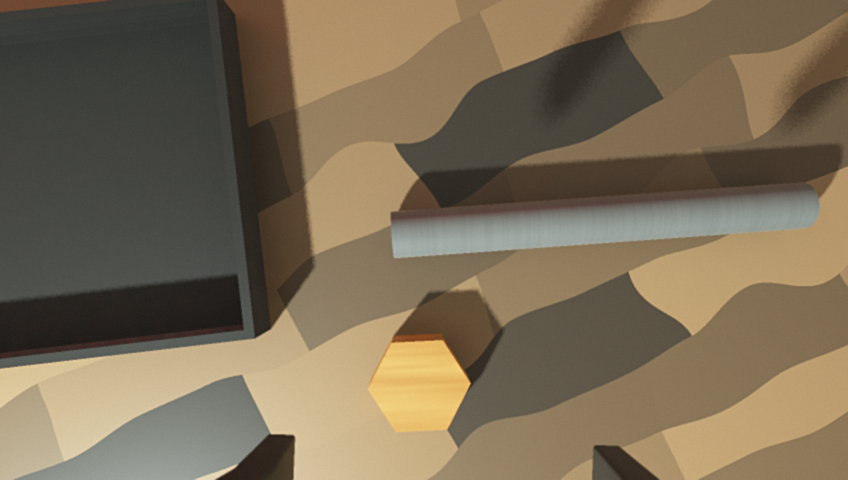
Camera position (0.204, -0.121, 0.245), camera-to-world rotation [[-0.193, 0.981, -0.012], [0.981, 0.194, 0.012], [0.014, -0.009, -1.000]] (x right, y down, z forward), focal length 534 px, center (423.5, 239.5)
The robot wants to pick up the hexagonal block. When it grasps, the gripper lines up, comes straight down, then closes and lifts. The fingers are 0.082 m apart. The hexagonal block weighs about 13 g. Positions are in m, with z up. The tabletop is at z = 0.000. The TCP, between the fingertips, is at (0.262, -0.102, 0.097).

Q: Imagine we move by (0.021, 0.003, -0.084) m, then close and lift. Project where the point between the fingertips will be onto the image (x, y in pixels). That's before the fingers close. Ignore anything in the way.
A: (430, 436)

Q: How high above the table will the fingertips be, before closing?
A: 0.014 m

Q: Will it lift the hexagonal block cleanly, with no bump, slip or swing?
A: No
